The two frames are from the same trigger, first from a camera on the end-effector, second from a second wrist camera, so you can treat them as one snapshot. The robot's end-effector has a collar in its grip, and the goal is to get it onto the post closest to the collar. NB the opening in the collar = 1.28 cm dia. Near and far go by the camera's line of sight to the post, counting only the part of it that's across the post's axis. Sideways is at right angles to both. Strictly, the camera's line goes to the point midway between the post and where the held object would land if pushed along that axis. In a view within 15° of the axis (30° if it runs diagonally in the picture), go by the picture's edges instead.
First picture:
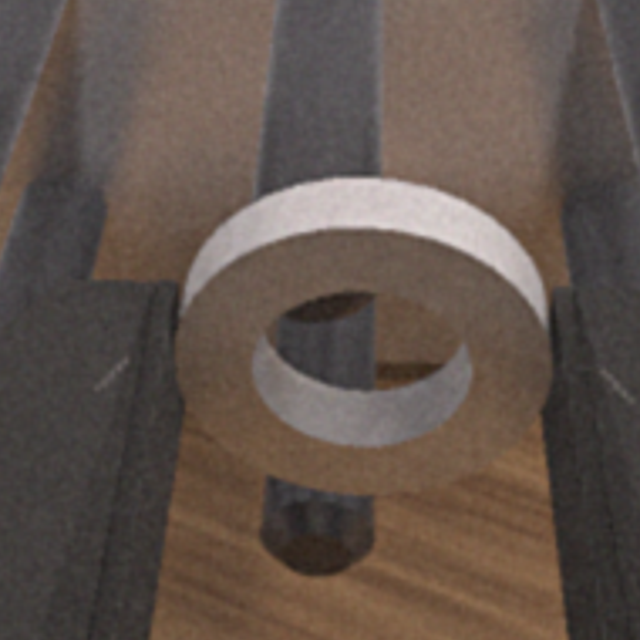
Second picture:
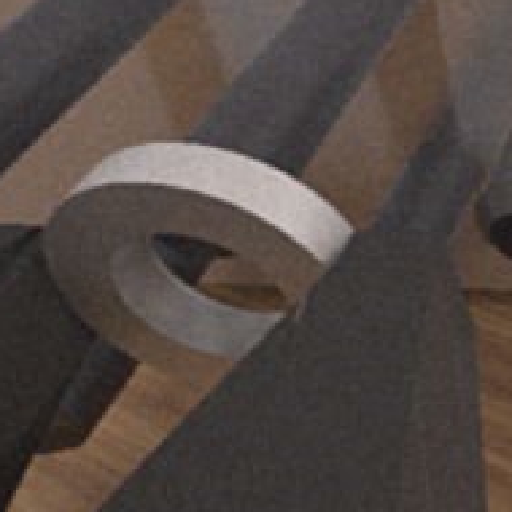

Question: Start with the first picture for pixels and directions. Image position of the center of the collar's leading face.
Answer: [363, 318]
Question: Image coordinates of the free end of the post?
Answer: [311, 291]
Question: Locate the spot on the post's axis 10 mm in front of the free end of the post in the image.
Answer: [304, 413]
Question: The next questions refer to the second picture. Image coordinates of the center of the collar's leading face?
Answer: [234, 255]
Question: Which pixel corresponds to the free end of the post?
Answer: [187, 233]
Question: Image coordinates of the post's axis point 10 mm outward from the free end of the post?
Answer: [113, 330]
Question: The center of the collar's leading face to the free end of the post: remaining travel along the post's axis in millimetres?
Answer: 0.4 mm
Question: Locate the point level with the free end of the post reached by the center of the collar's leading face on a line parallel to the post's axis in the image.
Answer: [237, 251]
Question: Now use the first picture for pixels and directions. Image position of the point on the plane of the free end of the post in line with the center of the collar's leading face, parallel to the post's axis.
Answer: [363, 314]
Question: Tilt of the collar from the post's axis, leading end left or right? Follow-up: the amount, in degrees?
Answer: right, 1°
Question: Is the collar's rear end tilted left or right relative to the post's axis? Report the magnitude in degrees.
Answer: left, 1°
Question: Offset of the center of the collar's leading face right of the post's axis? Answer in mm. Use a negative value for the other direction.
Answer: 3.2
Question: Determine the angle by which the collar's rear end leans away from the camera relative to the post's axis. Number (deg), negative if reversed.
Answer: 0
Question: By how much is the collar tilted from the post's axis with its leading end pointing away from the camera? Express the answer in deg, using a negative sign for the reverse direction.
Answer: 0
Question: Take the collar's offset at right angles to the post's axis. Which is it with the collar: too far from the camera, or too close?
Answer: Too far from the camera, 1.8 mm.
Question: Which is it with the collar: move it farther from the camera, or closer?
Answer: Move it closer to the camera, 1.8 mm.
